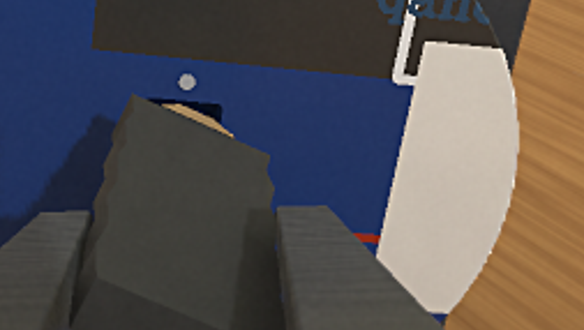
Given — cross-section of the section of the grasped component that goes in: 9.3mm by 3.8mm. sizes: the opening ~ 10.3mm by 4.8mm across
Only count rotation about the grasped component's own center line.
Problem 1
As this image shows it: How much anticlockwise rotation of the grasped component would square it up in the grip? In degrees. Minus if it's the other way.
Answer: +28.2
